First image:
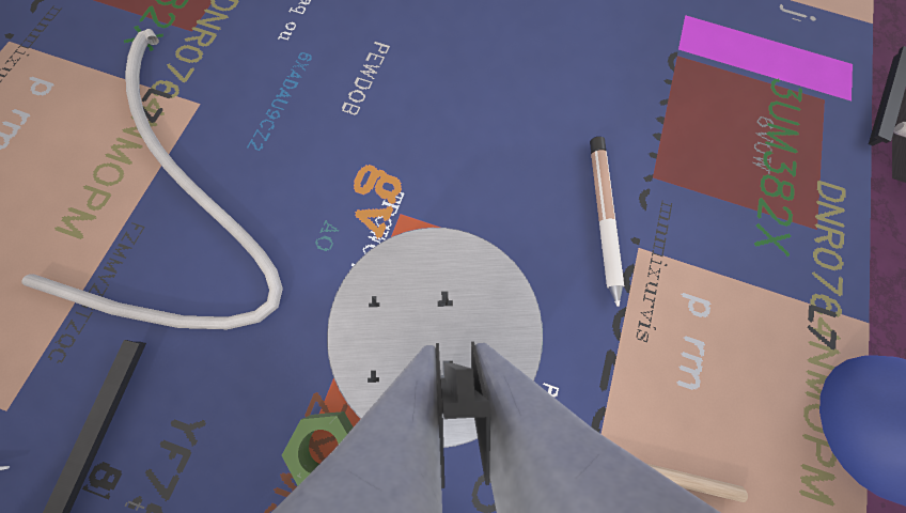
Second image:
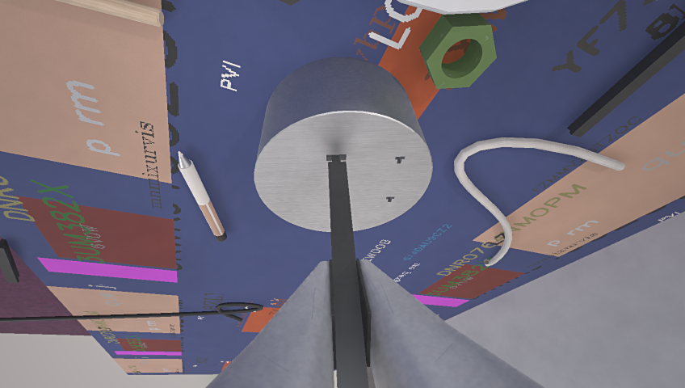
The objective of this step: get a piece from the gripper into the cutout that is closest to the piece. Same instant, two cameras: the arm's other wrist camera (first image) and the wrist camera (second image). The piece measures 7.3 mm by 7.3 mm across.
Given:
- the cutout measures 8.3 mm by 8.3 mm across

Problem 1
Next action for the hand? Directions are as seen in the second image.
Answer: It's lined up and straight, so guide it straight in.
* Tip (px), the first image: (448, 373)
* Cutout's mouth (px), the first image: (448, 372)
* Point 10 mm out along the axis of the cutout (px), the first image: (449, 373)
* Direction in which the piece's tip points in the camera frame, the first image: [-0.04, 0.28, 0.96]
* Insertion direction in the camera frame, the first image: [-0.04, 0.27, 0.96]
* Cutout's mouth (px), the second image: (336, 162)
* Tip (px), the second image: (336, 168)
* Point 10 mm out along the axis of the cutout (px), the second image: (337, 179)
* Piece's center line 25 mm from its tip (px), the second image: (340, 218)
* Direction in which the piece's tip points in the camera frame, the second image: [-0.06, -0.76, 0.64]
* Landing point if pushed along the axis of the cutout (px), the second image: (336, 161)
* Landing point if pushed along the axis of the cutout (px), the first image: (447, 373)
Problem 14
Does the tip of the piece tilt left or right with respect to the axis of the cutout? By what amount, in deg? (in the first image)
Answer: 0 degrees
